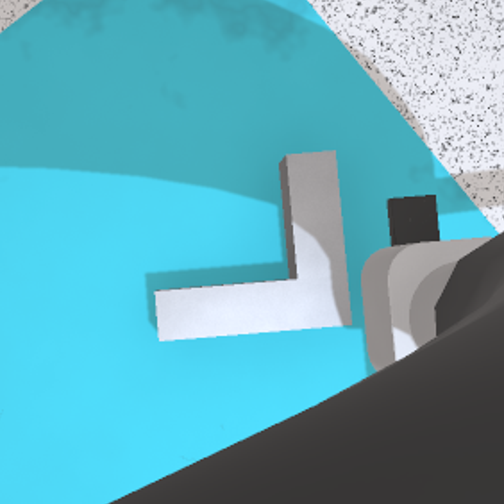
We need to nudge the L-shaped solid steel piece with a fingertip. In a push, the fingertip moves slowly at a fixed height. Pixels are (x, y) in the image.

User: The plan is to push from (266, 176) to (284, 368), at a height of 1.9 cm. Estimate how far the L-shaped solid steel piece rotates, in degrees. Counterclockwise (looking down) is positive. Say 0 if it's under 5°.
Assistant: 0
